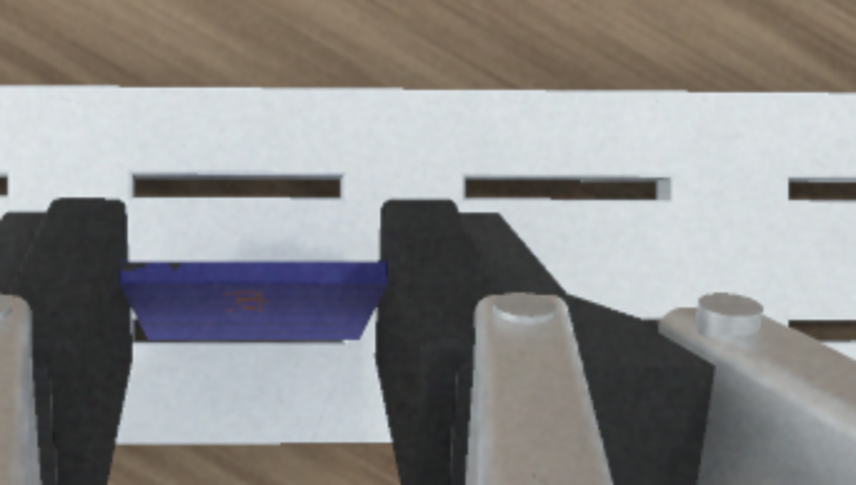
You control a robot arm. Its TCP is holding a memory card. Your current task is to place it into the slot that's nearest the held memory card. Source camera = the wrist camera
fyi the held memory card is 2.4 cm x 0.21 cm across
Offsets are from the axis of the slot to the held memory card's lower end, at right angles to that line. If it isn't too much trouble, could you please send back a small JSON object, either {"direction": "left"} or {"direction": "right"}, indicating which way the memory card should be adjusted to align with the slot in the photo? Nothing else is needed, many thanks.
{"direction": "left"}

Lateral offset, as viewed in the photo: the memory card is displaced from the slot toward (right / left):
Right

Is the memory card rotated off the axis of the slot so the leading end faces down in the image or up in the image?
down

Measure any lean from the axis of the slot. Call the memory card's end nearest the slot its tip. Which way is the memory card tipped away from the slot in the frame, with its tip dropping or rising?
dropping
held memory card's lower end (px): (254, 331)
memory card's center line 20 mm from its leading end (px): (254, 297)
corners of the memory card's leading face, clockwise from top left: (148, 322), (359, 322), (359, 340), (148, 340)
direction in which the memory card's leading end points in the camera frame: [-0.03, 0.18, 0.98]

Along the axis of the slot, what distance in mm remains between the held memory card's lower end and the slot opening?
Can't tell exactly when looking along the axis: probably 0 to 6 mm. A look from the side would help.
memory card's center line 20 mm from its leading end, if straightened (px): (257, 336)
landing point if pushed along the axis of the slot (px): (253, 330)
